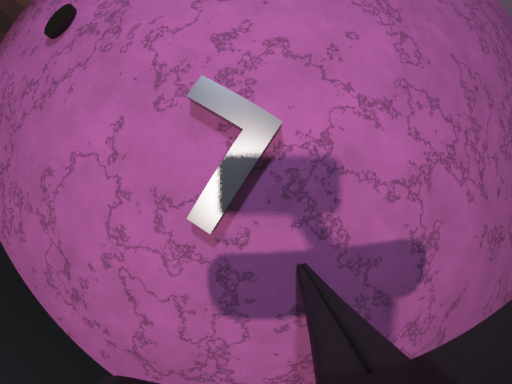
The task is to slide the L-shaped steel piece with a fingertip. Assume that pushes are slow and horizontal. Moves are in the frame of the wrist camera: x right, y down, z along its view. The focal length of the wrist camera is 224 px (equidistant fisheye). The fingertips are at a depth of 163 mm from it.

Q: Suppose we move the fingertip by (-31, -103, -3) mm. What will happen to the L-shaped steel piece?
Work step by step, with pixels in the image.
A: The push goes from (301, 268) to (261, 131).
In the image, it goes mostly up.
The center of mass is at (230, 145).
The push's line passes right of the center of mass.
Pushing up, right of the center of mass, turns it counterclockwise.
Answer: It slides, and turns counterclockwise by about 15° (seen from above).
